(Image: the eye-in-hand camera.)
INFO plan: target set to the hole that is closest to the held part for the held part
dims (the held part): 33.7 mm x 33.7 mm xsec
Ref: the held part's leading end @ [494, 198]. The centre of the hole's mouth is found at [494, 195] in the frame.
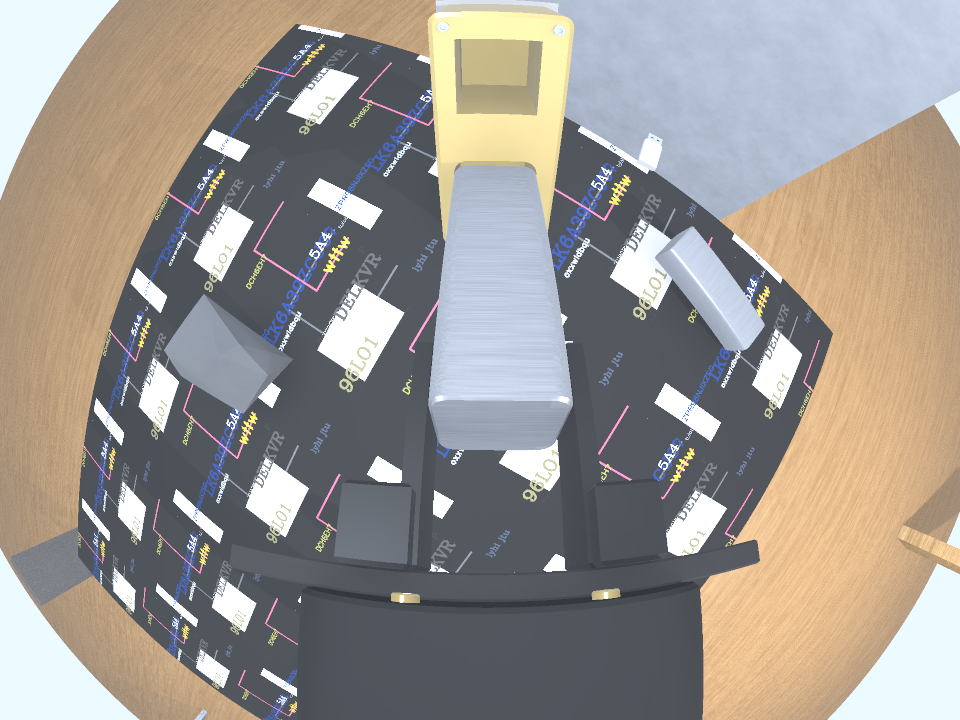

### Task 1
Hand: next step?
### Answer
It's lined up and straight, so push it straight in.
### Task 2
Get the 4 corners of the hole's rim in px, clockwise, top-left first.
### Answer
[453, 160], [537, 162], [530, 226], [456, 225]
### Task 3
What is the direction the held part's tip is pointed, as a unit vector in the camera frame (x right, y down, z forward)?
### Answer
[0.01, -0.83, 0.55]
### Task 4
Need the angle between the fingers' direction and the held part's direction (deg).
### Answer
0
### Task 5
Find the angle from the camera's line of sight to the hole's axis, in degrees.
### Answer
32
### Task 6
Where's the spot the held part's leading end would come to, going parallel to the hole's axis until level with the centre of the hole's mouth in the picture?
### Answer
[494, 194]
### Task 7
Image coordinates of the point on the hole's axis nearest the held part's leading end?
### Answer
[494, 199]
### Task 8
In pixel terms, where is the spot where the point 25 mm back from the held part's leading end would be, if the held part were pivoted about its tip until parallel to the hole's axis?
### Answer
[495, 233]
